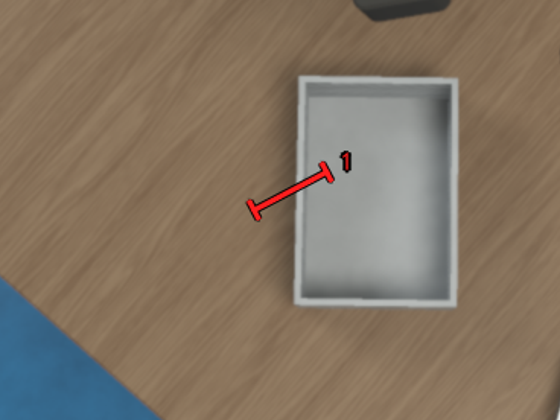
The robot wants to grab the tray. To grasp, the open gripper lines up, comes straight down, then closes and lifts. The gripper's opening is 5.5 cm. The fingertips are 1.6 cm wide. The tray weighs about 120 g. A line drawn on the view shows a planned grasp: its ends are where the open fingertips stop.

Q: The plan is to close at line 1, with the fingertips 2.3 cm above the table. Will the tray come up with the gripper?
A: Yes
